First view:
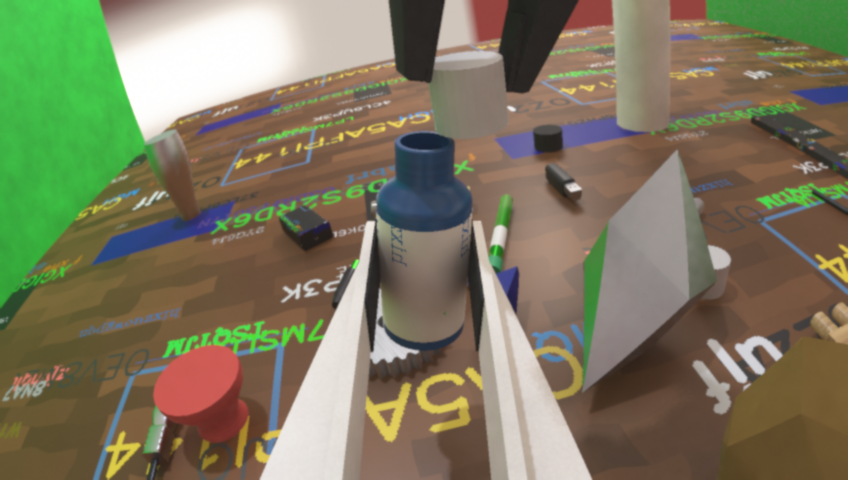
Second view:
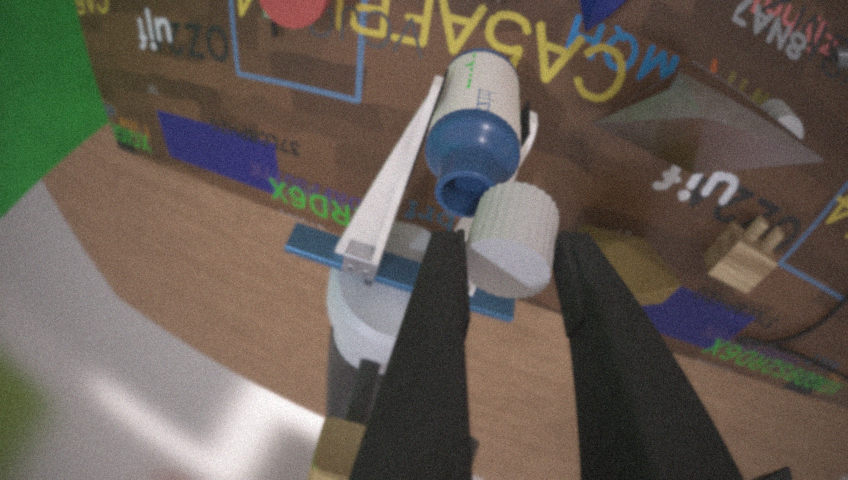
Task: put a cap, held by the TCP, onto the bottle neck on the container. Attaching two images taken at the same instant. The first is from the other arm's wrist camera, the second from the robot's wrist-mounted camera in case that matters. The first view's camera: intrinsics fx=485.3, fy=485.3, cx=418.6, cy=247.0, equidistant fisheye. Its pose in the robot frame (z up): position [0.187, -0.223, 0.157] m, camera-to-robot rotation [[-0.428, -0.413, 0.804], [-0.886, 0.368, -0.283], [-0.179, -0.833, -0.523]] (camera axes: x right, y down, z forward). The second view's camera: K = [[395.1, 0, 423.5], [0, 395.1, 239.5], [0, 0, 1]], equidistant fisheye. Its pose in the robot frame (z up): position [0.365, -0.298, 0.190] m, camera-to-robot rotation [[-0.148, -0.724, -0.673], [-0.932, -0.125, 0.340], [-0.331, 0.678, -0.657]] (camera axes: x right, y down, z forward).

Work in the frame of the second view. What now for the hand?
Swing the cap's rear end 9 degrees right, pivoting on its leading end. Shift the cap 13.5 mm left and 1.1 mm closer to the camera. Then slide it straight on.

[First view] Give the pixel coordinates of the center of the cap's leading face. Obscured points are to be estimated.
(471, 124)

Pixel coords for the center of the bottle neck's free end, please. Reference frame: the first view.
(424, 140)

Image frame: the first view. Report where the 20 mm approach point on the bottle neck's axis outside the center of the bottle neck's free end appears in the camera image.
(425, 69)

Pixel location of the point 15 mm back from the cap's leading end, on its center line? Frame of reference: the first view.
(465, 72)

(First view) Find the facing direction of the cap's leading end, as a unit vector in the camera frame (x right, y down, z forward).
[0.15, 0.81, 0.56]

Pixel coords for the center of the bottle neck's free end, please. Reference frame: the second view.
(466, 196)

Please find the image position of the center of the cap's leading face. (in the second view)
(518, 213)

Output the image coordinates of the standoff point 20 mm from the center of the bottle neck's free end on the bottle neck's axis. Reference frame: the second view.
(457, 257)

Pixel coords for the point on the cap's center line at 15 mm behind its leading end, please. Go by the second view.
(507, 258)

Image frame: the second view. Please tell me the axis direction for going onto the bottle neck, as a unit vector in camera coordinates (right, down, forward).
[0.17, -0.76, 0.63]

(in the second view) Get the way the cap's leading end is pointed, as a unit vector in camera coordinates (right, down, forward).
[0.32, -0.71, 0.62]

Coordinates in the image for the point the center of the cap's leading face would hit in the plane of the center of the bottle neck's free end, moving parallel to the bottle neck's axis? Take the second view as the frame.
(518, 203)

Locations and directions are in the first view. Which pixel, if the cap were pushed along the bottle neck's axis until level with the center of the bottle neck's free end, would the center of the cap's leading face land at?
(471, 136)
